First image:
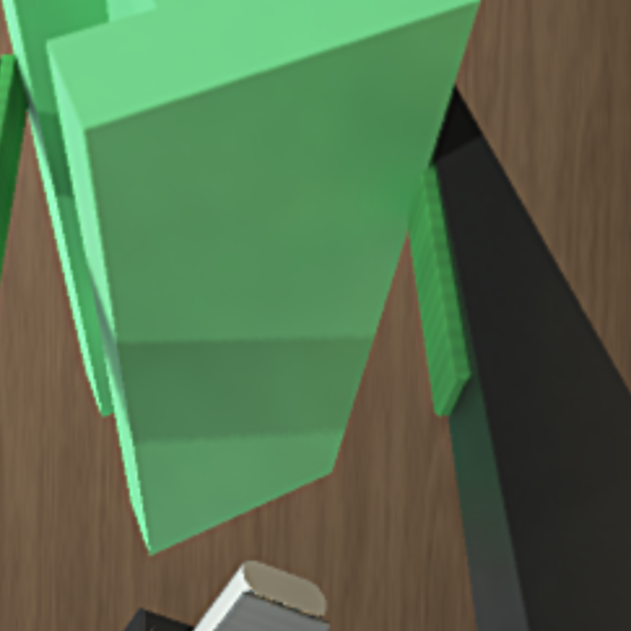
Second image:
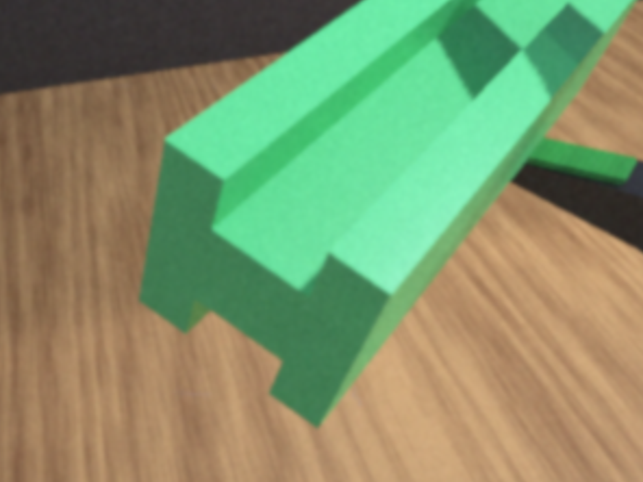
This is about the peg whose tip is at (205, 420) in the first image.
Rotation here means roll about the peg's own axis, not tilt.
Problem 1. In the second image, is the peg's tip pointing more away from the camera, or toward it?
Toward

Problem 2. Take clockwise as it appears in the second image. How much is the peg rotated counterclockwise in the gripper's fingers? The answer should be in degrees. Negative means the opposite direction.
-23.2

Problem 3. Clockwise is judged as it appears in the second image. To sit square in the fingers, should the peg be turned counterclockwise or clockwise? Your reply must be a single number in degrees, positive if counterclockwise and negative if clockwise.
23.2
